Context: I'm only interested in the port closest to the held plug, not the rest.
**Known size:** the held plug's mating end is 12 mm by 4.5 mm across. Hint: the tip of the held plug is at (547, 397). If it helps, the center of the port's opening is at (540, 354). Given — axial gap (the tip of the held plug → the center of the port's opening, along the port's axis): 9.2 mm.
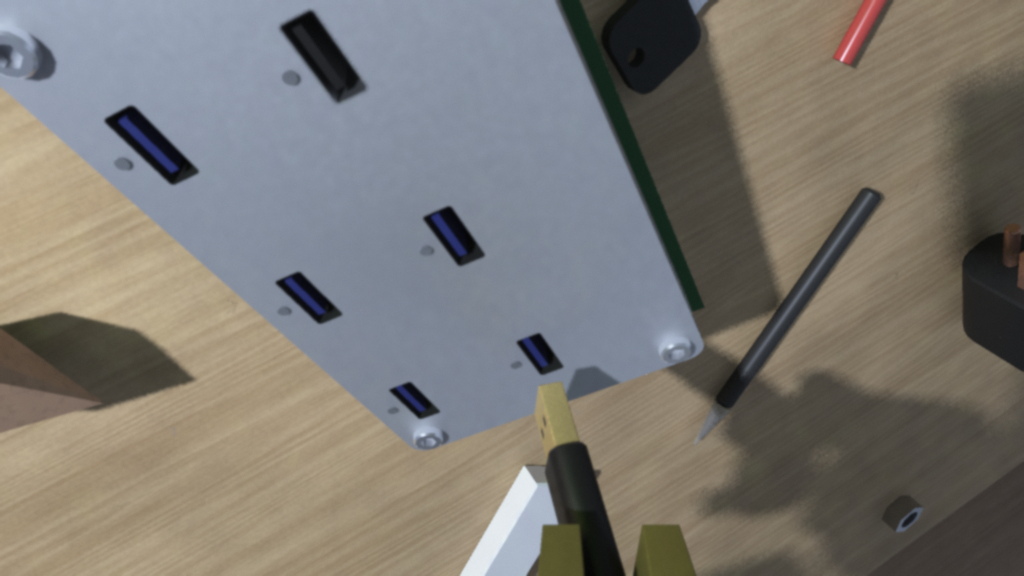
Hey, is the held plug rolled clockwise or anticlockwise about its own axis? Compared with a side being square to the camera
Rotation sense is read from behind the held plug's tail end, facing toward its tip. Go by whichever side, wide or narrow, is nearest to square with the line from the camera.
Clockwise
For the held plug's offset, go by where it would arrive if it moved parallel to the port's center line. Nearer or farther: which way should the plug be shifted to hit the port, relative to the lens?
Nearer
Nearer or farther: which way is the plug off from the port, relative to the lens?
Farther
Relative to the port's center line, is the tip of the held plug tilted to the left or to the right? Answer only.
Left
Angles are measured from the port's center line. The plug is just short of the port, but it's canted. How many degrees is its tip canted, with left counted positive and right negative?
+6°
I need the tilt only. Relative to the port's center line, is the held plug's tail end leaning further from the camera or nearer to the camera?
Further
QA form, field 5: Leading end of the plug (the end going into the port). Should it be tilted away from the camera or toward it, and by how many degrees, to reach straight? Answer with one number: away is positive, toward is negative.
11°
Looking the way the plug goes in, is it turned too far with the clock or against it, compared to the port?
With it
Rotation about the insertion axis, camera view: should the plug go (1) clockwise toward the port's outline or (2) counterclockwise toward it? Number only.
2
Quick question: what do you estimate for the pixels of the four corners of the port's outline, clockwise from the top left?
(515, 341), (539, 332), (564, 367), (541, 375)
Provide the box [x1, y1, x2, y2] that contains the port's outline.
[515, 332, 564, 375]
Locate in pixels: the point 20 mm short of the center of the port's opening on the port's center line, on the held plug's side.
(555, 443)
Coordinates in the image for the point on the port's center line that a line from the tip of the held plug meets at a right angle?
(547, 393)
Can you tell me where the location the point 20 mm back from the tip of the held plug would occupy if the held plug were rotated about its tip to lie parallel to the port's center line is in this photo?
(564, 494)
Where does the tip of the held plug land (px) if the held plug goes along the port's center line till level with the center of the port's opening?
(541, 358)
